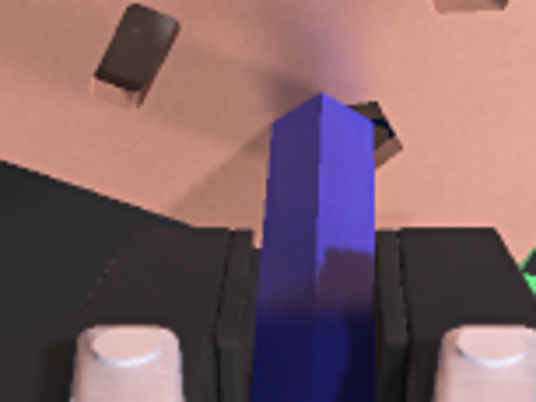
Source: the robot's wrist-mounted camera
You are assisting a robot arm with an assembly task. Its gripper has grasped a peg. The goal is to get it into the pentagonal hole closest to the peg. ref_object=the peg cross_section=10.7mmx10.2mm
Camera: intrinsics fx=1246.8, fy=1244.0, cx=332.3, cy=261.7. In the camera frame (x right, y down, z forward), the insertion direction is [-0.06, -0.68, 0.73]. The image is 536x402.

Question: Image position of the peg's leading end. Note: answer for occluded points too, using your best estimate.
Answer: (322, 136)

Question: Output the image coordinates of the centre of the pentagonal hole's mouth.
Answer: (348, 142)

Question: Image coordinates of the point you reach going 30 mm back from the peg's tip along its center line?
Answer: (316, 330)

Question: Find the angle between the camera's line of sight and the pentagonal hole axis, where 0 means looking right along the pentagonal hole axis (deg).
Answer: 38°

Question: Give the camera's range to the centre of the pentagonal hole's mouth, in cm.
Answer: 13.6 cm

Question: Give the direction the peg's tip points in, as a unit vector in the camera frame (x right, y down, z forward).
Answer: [0.01, -0.65, 0.76]

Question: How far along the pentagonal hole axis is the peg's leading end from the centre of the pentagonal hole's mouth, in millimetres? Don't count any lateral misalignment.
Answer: 0.6 mm

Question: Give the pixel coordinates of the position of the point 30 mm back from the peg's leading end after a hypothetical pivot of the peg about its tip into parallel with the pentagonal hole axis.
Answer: (342, 339)

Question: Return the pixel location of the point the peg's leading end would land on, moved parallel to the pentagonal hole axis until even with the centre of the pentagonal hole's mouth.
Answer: (322, 132)

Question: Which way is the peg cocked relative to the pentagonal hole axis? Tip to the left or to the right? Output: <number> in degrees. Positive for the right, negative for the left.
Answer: 4

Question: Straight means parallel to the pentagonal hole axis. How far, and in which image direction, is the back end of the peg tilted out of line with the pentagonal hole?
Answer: 4° to the left

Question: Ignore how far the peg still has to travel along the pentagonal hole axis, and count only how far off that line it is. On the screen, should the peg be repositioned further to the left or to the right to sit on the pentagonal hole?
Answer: It should be repositioned further to the right.

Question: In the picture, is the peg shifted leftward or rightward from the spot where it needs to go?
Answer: It's shifted leftward.

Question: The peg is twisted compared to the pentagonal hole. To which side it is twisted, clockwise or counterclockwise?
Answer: Counterclockwise

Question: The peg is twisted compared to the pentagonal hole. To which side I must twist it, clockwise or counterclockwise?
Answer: Clockwise

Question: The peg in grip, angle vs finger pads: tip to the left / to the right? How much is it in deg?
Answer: right, 1°

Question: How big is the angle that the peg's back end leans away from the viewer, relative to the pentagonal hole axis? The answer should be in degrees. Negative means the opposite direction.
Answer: -3

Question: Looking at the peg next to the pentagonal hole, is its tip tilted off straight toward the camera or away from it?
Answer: Its tip is tilted off away from the camera.
